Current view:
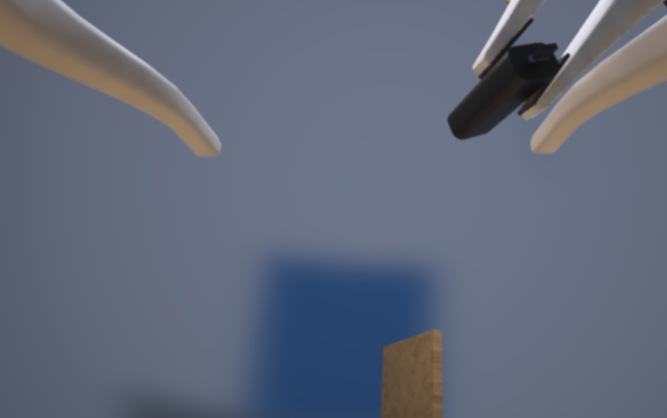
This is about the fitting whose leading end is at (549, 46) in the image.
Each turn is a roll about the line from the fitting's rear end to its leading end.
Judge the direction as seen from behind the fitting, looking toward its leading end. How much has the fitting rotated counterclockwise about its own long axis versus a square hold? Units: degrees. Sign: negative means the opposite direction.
+30
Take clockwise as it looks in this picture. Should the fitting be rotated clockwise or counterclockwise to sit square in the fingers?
Counterclockwise
